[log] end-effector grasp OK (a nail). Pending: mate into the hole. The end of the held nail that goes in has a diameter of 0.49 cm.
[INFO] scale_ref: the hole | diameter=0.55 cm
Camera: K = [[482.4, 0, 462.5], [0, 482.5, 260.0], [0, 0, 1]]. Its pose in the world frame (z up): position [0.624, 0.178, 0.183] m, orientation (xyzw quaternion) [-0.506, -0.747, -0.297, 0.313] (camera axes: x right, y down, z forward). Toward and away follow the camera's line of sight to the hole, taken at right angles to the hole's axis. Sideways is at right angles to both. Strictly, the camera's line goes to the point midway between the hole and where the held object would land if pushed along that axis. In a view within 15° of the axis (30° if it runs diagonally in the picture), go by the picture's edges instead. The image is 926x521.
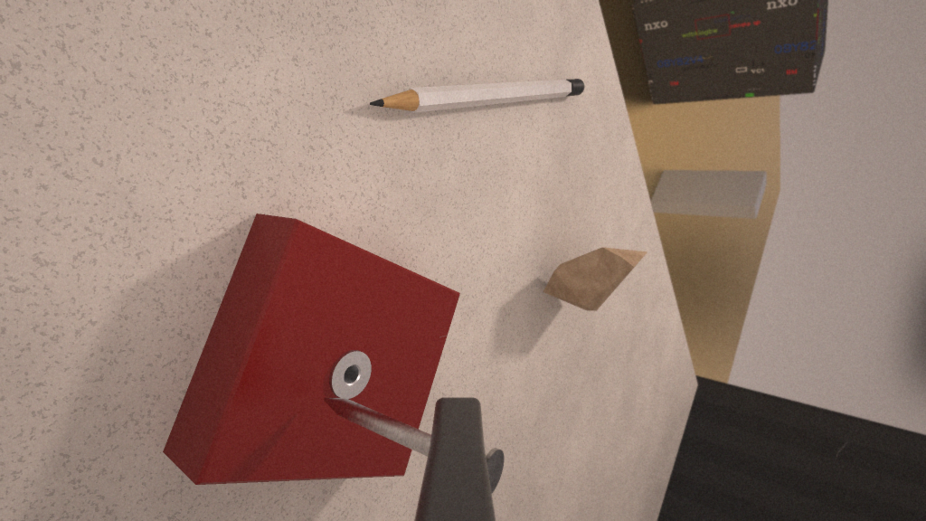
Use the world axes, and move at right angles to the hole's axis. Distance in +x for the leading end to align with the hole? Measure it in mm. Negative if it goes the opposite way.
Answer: -7.4
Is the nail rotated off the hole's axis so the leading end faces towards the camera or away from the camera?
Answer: Towards
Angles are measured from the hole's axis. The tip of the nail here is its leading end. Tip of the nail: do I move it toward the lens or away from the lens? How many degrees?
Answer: Away from the lens, 7°
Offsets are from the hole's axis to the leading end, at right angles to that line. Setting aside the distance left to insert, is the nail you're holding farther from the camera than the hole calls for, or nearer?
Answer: Nearer
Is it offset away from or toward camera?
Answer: Toward
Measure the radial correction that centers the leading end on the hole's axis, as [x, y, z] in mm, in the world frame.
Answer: [-7.4, 9.5, 0.0]
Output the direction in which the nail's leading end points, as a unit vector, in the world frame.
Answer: [0.01, -0.13, -0.99]
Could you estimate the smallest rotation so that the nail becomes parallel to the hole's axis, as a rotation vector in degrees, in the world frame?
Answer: [8, 1, 0]
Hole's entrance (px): (352, 375)
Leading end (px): (324, 399)
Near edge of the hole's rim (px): (346, 371)
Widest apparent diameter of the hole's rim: 19 px
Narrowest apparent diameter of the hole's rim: 13 px
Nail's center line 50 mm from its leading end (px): (476, 466)
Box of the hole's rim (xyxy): [344, 366, 359, 384]
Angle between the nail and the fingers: 57°
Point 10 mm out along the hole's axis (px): (373, 384)
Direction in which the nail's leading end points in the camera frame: [-0.84, -0.16, 0.52]
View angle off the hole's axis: 43°
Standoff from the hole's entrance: 2.7 mm
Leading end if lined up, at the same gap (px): (358, 377)
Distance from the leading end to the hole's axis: 12.0 mm
